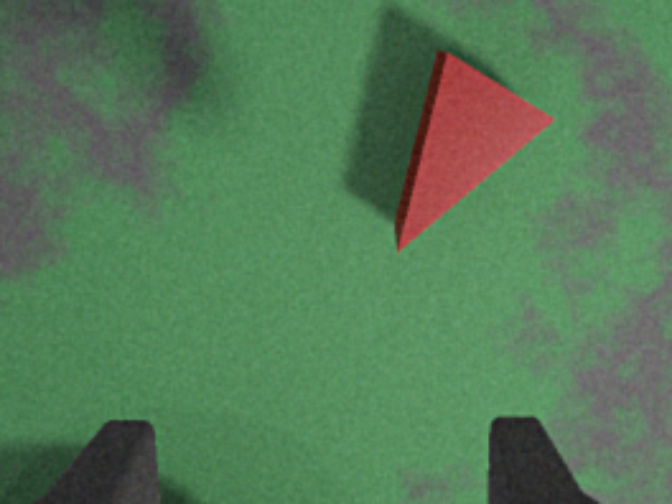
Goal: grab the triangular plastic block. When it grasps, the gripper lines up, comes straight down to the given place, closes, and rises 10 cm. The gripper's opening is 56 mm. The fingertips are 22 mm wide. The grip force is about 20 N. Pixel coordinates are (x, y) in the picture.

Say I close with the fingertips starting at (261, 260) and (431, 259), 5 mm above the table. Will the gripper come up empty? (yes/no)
yes
